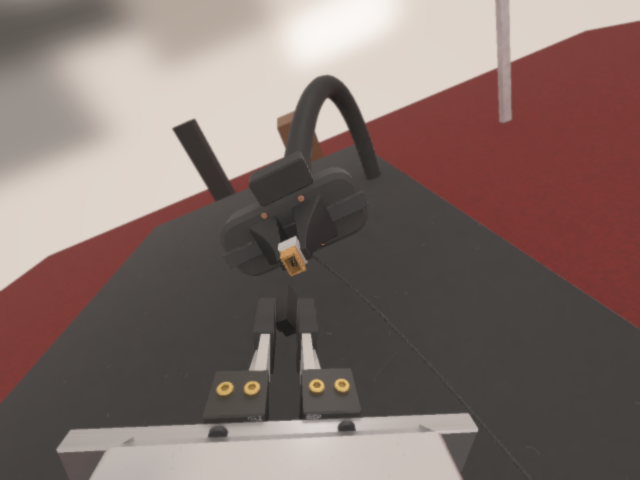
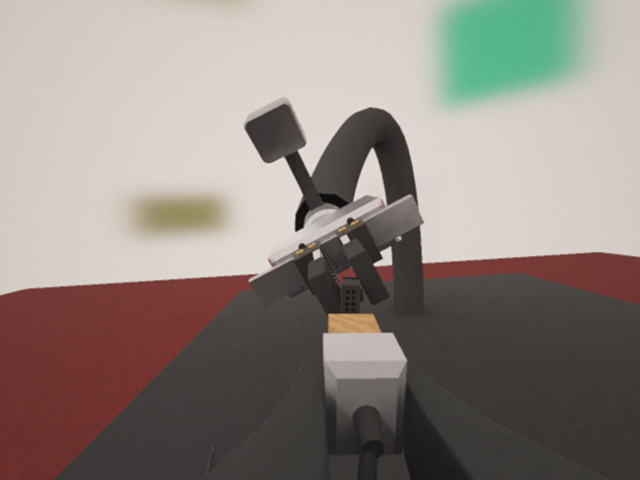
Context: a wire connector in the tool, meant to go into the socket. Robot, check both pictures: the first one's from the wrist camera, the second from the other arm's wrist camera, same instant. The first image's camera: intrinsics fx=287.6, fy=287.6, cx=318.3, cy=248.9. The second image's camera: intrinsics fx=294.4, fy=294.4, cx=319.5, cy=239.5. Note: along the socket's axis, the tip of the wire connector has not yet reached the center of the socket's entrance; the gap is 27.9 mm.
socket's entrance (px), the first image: (292, 264)
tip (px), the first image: (287, 291)
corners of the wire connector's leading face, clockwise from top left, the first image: (277, 286), (288, 282), (297, 295), (287, 298)
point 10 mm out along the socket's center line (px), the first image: (292, 272)
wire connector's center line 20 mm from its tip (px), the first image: (286, 320)
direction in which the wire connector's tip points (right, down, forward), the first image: [-0.05, -0.63, 0.78]
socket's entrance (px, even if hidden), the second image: (350, 342)
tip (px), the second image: (350, 301)
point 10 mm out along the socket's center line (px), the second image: (346, 323)
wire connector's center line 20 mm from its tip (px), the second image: (351, 293)
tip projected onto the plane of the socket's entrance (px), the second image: (363, 344)
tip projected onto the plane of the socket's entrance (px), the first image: (288, 267)
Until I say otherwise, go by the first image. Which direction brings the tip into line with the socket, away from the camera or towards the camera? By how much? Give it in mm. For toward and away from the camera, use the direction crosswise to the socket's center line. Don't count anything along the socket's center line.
towards, 1.9 mm
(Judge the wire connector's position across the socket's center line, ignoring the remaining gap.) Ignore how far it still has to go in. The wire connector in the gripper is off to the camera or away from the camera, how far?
Away from the camera, 1.9 mm.
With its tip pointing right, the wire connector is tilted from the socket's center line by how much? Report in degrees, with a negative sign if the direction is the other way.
1
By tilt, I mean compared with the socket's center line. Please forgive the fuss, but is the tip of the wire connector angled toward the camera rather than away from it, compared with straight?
Yes
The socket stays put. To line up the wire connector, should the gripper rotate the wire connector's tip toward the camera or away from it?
Rotate the tip 15° away from the camera.
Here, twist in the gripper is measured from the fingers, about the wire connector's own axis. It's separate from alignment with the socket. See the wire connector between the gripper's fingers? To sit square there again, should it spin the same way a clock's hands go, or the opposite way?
It should spin the same way as a clock's hands, by 30°.
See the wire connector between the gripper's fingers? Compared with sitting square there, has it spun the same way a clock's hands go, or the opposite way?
It has spun the opposite way to a clock's hands, by 30°.
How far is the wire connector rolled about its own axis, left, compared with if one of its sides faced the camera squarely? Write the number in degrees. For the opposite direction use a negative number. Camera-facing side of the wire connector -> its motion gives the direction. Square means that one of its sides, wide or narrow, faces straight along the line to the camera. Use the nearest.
31
